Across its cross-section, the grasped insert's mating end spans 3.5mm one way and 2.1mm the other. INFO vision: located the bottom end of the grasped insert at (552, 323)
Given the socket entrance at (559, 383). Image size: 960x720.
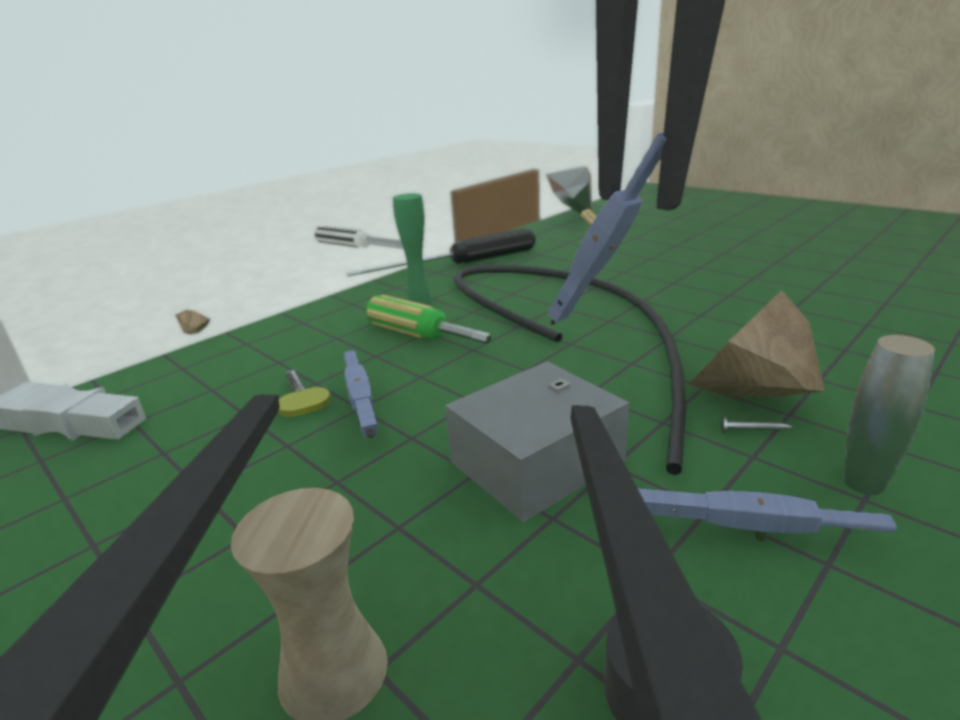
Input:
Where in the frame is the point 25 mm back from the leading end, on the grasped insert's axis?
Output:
(579, 278)

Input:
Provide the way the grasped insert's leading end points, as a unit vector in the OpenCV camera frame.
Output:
[-0.29, 0.59, 0.75]

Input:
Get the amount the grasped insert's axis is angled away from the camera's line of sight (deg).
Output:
47.6

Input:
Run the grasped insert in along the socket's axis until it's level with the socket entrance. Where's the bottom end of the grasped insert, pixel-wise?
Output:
(553, 379)

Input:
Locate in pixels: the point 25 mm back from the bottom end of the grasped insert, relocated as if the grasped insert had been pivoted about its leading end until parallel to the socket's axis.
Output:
(552, 260)

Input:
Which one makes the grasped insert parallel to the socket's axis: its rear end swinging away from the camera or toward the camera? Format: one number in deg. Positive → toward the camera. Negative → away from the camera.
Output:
-22.5

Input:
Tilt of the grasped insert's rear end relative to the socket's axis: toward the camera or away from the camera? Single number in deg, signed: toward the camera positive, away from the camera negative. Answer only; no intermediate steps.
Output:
+22.5

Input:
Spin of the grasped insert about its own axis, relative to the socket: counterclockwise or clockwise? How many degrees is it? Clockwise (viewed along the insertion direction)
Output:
Hard to tell from this view: somewhere between 33.0° clockwise and 18.0° counterclockwise. A closer look or another angle would help.

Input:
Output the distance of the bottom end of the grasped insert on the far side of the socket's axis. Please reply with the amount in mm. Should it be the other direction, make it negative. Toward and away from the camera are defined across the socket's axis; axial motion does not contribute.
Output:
+3

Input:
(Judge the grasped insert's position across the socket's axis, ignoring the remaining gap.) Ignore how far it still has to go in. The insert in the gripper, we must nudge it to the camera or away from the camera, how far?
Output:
To the camera, 3 mm.

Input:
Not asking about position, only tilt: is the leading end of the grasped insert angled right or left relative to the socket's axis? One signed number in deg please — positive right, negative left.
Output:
-22.7

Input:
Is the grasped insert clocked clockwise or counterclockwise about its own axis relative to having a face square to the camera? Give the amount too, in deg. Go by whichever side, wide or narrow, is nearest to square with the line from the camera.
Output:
Unclear from this view: somewhere between 54.0° clockwise and 3.0° clockwise. A closer look or another angle would help.

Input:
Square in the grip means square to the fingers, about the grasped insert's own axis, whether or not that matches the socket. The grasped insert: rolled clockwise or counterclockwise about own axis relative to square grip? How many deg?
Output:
Can't tell exactly from this view: somewhere between 32.0° clockwise and 19.0° counterclockwise. I'd look again from closer, or from another side.
